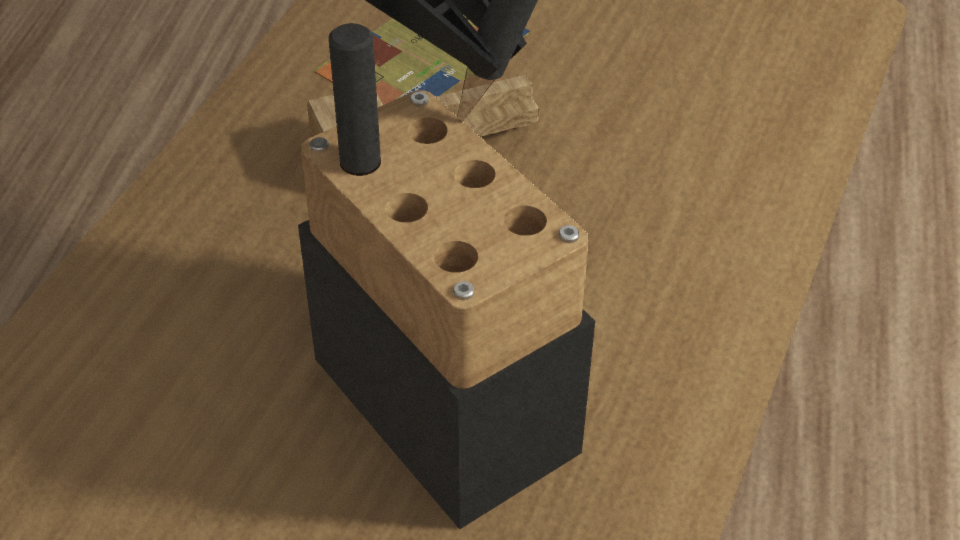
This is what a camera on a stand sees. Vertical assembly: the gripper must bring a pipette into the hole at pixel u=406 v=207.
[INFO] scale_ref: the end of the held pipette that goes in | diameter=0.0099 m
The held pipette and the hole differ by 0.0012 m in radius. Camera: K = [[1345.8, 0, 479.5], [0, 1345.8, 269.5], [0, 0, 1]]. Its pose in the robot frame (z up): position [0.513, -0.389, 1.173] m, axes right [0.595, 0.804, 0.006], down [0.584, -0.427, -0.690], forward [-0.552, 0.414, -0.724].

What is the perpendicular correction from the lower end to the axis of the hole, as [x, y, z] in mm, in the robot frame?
[22.0, -34.8, 0.0]

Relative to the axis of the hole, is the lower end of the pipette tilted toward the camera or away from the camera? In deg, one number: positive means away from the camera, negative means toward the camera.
-2

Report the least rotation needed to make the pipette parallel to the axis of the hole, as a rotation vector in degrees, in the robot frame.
[18, -10, 0]

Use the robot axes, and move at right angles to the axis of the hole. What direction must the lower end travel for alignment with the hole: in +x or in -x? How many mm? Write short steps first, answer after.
Move right ≈ -16.4 mm, along [0.56, 0.83, 0.00]
Move away from the camera ≈ -37.7 mm, along [-0.83, 0.56, 0.00]
x: -16.4 × 0.56 + -37.7 × -0.83 = 22.1 mm
=> +x, 22.1 mm

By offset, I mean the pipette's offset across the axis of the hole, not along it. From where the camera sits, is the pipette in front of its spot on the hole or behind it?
behind

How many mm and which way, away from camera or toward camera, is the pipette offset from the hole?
37.7 mm away from the camera.

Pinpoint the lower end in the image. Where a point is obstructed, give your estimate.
(459,120)

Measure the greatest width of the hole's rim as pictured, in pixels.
43 px

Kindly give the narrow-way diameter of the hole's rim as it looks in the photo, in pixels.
29 px

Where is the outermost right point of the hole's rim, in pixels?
(428,207)

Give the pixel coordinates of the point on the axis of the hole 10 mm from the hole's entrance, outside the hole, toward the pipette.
(405,182)

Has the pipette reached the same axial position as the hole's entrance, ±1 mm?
yes

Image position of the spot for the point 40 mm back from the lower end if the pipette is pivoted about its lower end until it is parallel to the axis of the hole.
(458,13)

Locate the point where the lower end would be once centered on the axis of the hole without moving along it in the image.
(406,206)

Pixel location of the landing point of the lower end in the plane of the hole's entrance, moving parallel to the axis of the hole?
(459,121)
